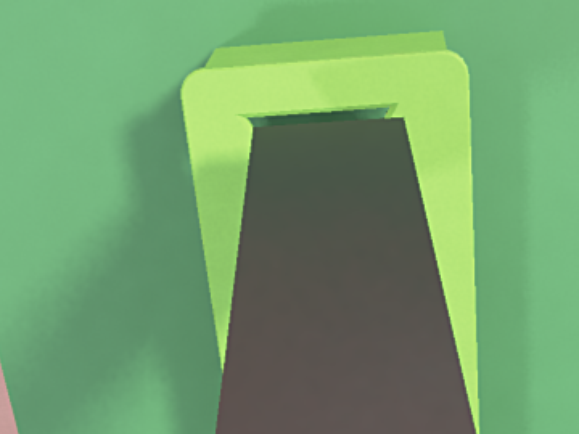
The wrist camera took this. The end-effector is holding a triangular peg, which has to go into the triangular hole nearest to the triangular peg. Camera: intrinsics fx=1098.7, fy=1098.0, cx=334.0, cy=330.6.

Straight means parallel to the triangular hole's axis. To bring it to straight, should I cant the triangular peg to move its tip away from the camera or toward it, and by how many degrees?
Tip away from the camera, 2°

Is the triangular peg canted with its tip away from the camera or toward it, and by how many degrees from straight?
Tip toward the camera, 2°

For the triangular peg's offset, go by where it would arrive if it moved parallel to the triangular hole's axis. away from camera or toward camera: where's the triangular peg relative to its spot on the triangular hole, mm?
toward camera, 4 mm

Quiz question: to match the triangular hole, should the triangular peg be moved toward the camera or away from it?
Away from it

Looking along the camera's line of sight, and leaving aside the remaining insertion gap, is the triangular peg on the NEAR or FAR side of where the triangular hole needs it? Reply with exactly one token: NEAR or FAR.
NEAR

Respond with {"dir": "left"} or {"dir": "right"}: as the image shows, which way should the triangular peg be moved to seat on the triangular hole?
{"dir": "left"}

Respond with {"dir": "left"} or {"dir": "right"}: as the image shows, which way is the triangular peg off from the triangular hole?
{"dir": "right"}

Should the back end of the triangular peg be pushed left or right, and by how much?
Left, 4°
